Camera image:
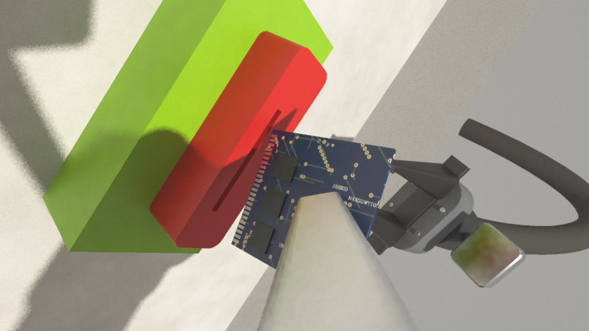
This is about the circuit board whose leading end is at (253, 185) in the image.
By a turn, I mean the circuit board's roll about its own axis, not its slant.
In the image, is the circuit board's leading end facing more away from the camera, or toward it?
away
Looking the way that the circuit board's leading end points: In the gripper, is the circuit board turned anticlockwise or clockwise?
anticlockwise
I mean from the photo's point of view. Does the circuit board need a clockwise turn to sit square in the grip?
yes
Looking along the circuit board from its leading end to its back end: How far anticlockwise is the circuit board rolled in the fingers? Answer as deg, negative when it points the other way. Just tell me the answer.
-22
